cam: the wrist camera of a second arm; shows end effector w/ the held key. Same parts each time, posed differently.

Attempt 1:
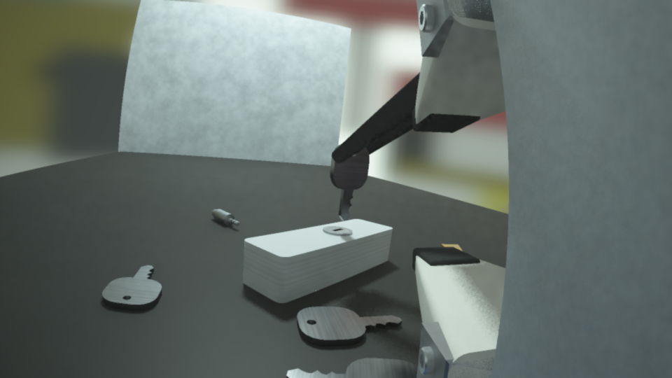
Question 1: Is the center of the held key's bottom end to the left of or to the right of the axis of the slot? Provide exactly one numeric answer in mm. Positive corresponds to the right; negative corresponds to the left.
3.1
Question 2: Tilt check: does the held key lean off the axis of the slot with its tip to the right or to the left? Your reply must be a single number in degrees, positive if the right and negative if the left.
0
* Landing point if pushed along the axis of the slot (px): (342, 231)
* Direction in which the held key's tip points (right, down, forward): [-0.11, 0.99, 0.13]

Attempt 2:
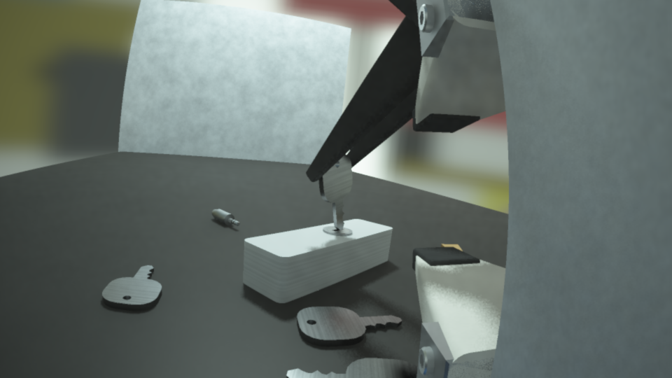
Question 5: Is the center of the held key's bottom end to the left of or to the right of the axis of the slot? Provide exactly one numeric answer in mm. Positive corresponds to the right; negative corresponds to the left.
1.3
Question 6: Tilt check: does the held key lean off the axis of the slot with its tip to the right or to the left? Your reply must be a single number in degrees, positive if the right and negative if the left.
10
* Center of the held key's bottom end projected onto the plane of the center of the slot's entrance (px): (340, 230)
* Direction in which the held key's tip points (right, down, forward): [0.07, 0.96, 0.27]

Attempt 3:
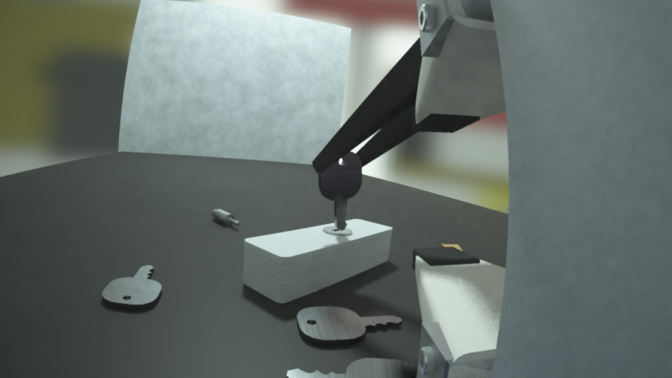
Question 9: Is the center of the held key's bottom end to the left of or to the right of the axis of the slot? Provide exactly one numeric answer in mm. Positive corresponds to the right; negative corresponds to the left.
2.2
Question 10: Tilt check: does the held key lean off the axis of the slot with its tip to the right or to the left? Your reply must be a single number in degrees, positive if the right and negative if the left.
7
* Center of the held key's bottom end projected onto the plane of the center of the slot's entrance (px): (341, 233)
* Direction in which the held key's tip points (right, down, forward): [0.02, 0.97, 0.24]

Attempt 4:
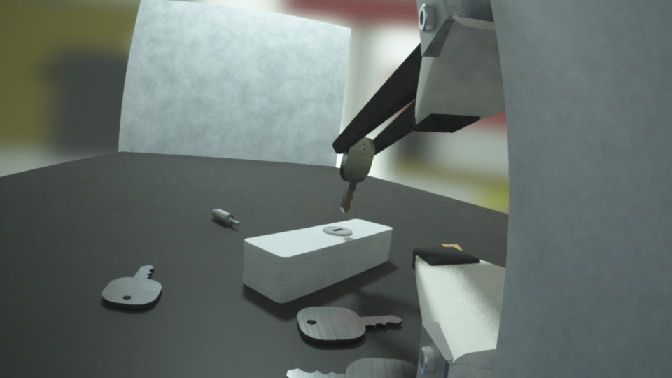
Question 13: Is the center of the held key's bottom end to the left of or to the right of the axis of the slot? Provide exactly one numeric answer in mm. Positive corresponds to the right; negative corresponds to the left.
2.7
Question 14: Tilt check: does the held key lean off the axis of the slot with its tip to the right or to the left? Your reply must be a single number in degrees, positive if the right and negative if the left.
-8
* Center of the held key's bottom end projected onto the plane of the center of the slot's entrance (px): (342, 231)
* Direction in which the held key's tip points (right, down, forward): [-0.24, 0.95, 0.20]

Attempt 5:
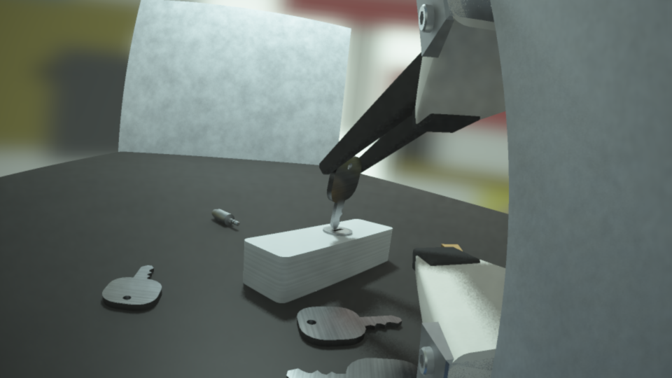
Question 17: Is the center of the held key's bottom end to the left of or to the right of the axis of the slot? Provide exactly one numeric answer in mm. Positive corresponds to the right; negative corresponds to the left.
-2.1
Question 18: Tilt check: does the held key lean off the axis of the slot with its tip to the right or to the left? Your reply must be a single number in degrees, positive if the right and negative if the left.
-5
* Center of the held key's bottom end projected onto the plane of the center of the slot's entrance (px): (334, 228)
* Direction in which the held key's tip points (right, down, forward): [-0.19, 0.92, 0.35]
